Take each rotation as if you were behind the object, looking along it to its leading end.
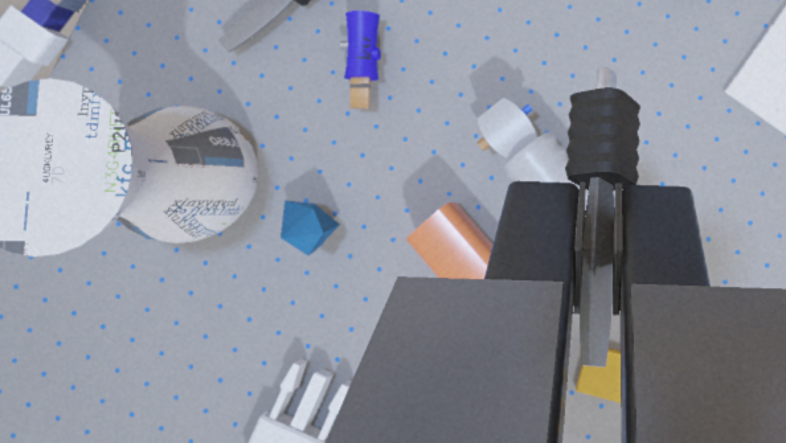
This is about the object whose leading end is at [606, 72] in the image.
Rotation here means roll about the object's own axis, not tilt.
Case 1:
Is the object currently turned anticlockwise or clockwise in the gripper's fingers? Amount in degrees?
28° anticlockwise
